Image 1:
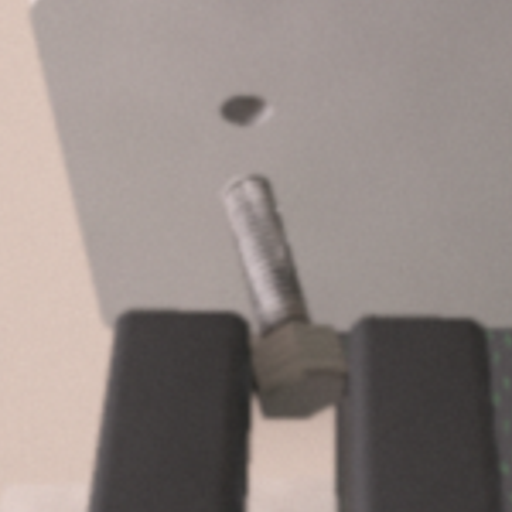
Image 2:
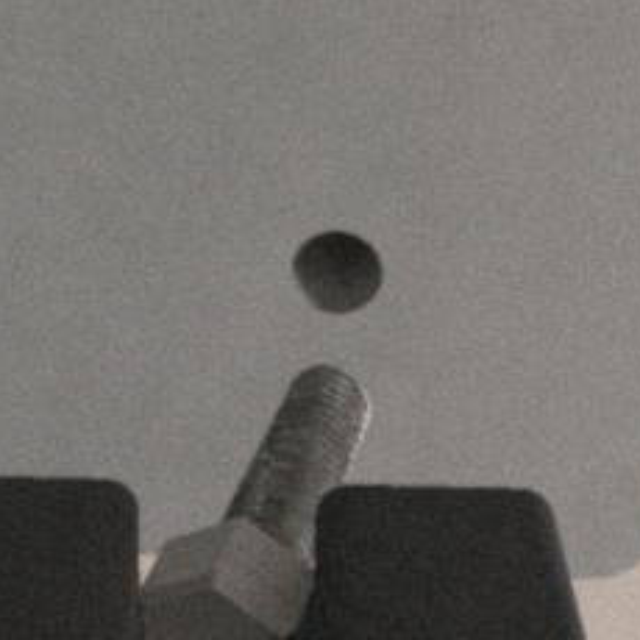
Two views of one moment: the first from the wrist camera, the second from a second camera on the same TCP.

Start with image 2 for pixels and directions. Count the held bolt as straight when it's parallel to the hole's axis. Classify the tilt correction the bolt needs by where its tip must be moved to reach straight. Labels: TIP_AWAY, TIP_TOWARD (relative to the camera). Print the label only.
TIP_AWAY
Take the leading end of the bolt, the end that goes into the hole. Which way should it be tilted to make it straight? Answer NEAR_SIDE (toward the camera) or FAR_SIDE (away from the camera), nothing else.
FAR_SIDE
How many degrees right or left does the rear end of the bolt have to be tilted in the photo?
13° right.
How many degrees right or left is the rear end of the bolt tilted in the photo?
13° left.
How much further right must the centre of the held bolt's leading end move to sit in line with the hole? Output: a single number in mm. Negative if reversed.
0
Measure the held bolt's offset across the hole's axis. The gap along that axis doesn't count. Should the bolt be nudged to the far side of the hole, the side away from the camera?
No
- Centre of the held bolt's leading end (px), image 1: (246, 189)
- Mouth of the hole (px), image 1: (245, 110)
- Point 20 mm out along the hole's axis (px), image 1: (244, 277)
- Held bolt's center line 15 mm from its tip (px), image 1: (283, 321)
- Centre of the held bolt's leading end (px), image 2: (330, 401)
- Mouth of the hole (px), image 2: (336, 272)
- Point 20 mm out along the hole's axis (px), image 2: (333, 447)
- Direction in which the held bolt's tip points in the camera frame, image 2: [0.33, -0.29, 0.90]
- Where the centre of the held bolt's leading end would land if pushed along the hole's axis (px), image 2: (332, 305)
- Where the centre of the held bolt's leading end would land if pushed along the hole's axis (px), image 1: (246, 98)
